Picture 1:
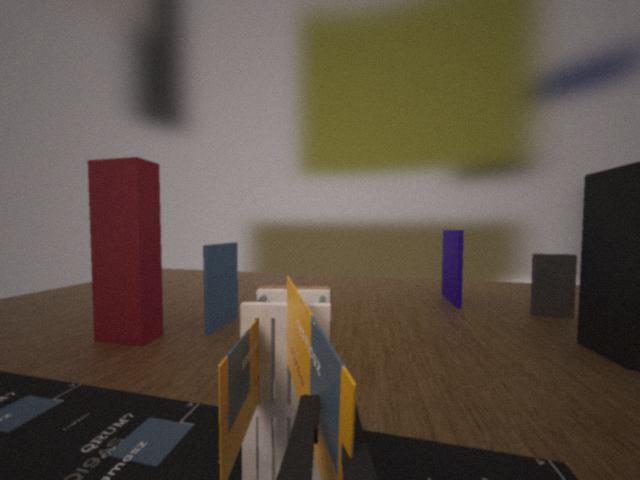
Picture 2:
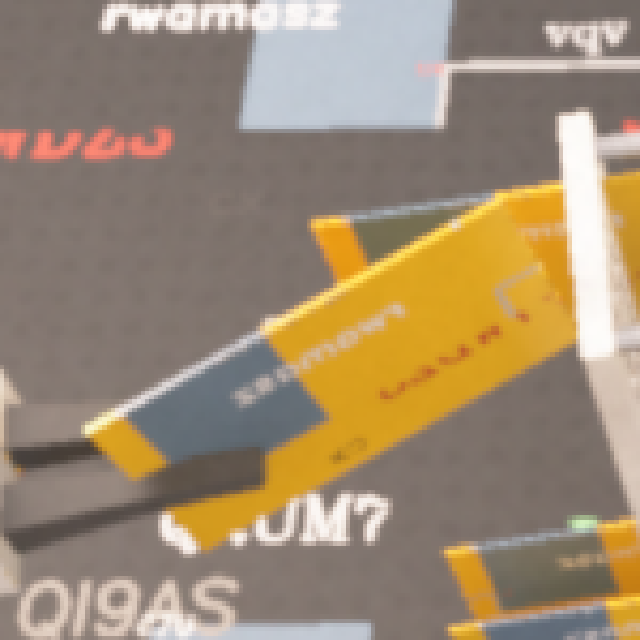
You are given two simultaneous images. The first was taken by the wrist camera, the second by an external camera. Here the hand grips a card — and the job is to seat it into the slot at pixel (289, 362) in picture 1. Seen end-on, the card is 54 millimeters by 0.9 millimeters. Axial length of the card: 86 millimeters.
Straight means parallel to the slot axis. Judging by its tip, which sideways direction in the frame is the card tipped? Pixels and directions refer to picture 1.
Left
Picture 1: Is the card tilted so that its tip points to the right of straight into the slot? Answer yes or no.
no
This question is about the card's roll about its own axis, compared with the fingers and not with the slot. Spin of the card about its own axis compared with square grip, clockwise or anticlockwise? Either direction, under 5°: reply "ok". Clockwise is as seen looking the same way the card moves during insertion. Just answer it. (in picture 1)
ok
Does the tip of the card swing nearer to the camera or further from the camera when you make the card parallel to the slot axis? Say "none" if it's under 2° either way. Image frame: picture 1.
none
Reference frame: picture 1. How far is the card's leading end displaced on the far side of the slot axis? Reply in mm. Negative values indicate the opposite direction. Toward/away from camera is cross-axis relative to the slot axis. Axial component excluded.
-27.6
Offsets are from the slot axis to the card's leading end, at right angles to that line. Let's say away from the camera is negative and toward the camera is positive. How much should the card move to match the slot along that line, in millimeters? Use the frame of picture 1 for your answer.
-27.6 mm
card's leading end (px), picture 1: (287, 320)
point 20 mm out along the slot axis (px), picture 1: (283, 382)
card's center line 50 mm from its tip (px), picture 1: (311, 380)
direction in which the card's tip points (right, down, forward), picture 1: [-0.31, -0.16, 0.94]
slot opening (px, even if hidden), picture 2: (601, 339)
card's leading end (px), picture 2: (543, 270)
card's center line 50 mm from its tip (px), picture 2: (314, 399)
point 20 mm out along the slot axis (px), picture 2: (503, 354)
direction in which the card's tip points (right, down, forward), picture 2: [0.86, -0.50, 0.14]
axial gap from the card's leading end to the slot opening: 6.8 mm
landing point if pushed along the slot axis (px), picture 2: (577, 264)
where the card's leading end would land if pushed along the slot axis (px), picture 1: (289, 316)
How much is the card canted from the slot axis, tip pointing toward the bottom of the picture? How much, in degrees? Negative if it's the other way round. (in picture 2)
-21
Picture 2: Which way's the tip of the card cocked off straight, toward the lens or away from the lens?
Away
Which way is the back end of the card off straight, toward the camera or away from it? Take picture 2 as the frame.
Toward the camera, by 5°.
